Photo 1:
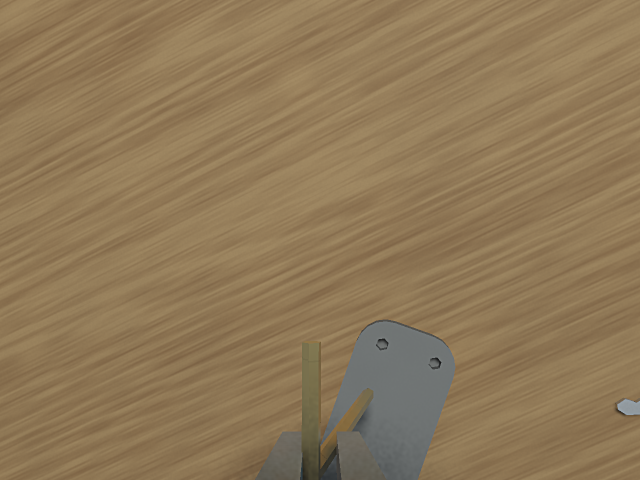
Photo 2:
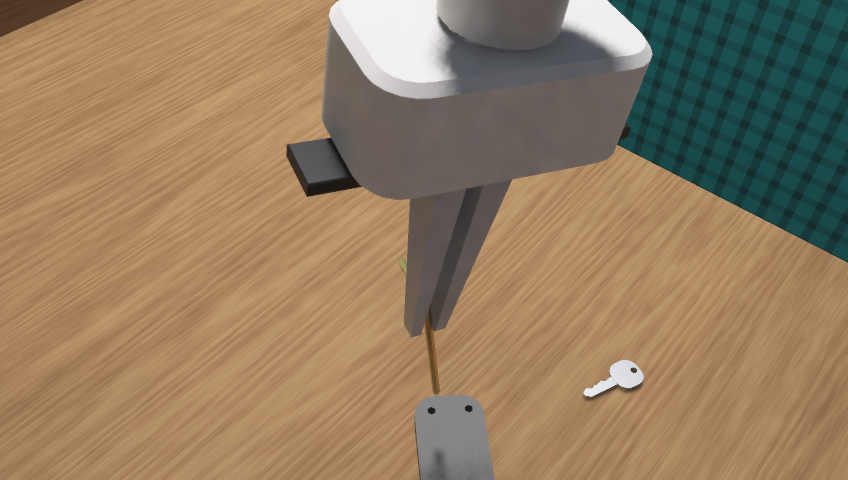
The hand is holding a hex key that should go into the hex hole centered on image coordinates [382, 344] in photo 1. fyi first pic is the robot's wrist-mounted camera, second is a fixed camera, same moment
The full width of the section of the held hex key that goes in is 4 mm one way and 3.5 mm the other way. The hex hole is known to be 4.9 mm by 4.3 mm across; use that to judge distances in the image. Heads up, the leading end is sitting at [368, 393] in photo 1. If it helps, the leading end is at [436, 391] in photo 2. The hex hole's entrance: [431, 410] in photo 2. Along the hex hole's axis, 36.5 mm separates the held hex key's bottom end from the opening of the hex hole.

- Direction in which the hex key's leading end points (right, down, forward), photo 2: [0.07, 0.66, 0.75]
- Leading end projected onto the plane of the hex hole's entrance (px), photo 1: [371, 371]
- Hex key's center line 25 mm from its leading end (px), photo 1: [355, 412]
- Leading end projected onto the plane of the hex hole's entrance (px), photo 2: [432, 428]

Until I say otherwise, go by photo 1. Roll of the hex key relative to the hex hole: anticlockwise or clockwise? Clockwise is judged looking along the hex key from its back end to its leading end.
Anticlockwise

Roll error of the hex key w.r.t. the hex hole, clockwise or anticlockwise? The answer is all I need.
Anticlockwise

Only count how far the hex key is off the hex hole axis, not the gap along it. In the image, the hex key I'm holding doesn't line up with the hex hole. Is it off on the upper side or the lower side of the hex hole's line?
lower
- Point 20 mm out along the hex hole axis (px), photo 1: [381, 353]
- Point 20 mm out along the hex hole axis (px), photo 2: [433, 390]

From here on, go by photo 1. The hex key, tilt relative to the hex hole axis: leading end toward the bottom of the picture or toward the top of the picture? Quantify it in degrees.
Down, 1 degree

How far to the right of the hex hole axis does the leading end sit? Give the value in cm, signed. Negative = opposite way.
-0.40

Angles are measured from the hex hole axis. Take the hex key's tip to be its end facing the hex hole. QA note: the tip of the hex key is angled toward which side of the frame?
Right

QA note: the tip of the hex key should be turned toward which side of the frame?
Left
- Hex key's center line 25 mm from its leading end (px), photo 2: [433, 365]
